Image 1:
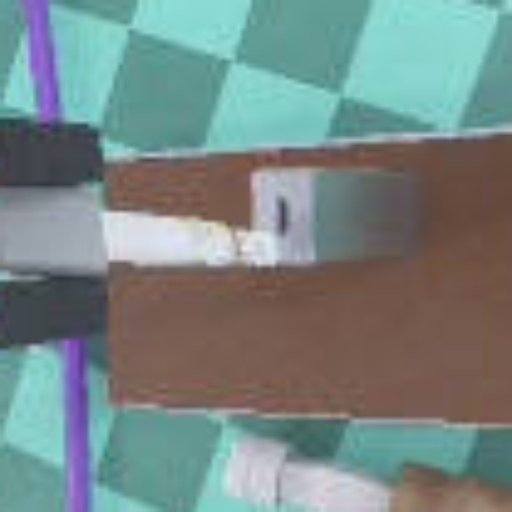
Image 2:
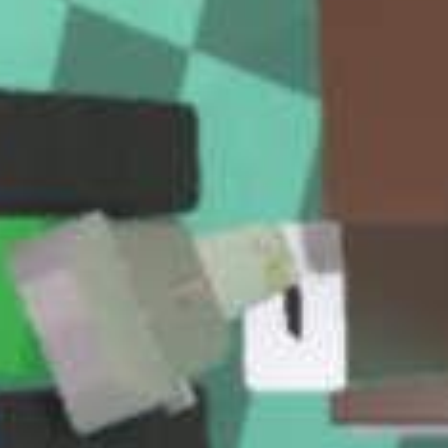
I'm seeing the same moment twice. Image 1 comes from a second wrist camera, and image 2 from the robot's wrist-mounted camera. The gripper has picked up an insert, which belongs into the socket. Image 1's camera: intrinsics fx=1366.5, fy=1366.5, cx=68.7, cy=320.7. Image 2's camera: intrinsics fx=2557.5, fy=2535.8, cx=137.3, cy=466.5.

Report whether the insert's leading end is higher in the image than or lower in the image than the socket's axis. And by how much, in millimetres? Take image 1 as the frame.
4.5 mm lower

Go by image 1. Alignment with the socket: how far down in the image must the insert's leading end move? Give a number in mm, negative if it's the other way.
-4.5

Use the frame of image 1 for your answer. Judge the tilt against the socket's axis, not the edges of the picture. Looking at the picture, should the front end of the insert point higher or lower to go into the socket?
higher

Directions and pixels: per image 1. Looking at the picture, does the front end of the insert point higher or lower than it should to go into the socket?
lower

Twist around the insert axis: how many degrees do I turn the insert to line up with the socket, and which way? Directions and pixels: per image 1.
18°, clockwise

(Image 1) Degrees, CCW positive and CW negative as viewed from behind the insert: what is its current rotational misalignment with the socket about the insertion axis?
18°

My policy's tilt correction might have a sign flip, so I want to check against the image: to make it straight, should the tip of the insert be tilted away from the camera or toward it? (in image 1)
The tip should be tilted away from the camera.

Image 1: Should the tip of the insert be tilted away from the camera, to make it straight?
Yes

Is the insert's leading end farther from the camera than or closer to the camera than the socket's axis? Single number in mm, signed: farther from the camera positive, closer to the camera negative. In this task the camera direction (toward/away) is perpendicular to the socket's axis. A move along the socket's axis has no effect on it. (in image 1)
+0.7

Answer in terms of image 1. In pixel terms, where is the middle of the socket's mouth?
(282, 217)

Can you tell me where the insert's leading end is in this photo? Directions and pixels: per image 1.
(274, 247)

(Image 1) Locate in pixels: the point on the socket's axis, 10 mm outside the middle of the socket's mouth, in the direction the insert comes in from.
(251, 217)

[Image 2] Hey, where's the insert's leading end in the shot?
(286, 253)

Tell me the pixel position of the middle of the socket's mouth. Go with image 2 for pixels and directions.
(292, 306)

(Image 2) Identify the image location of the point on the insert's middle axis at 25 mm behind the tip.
(212, 279)

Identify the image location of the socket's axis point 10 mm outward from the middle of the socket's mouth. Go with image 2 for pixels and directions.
(229, 309)

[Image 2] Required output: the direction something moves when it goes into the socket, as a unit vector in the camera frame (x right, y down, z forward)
[0.57, -0.07, 0.82]

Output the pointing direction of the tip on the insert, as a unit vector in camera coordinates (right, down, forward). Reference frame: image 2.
[0.28, -0.16, 0.95]

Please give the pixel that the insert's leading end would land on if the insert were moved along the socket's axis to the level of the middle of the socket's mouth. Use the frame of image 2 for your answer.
(297, 253)

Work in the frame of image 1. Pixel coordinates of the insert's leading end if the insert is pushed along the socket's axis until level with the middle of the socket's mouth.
(279, 247)

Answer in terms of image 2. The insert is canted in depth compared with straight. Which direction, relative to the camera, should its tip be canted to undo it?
Toward the camera

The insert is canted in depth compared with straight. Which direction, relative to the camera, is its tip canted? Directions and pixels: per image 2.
Away from the camera

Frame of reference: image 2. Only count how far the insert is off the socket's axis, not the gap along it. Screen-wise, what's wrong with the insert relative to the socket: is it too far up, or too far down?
It's too far up on the screen.

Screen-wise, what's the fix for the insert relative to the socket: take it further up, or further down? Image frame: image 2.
Take it further down on the screen.
